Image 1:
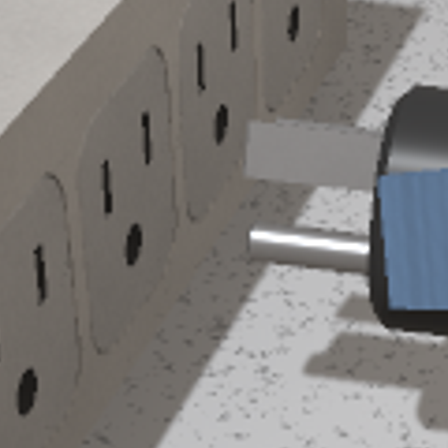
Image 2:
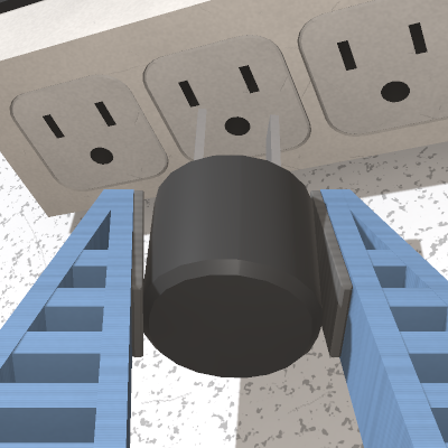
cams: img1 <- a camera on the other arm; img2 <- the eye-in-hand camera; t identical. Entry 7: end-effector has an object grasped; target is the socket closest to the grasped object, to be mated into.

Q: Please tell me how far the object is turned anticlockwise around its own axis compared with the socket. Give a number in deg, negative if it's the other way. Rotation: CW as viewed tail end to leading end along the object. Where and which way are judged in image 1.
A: -25
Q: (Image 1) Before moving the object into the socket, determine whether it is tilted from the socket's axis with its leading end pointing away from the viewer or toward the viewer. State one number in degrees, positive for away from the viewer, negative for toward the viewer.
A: -2
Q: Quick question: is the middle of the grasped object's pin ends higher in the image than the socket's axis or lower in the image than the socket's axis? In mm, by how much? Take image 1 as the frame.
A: higher, 3.4 mm
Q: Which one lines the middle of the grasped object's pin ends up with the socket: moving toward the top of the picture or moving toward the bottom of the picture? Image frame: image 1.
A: down
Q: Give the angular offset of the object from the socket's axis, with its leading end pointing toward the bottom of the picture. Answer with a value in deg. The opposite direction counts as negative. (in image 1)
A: 1
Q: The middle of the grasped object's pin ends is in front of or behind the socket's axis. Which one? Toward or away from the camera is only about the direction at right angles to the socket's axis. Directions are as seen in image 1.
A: behind
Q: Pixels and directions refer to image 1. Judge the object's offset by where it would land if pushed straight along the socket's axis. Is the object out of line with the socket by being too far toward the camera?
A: No
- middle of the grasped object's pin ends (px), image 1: [255, 190]
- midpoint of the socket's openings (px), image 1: [130, 201]
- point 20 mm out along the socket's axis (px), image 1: [294, 226]
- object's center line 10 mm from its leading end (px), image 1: [339, 200]
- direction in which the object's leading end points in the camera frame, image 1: [-0.98, -0.13, 0.11]
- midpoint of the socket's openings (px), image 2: [227, 105]
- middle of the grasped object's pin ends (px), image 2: [233, 144]
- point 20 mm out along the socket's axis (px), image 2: [220, 177]
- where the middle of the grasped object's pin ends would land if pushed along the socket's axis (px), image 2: [238, 94]
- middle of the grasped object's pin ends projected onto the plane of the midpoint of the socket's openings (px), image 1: [138, 173]
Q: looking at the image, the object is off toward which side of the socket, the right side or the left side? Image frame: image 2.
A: the right side
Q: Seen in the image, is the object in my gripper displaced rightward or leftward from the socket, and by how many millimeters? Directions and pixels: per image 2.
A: Rightward, 1.9 mm
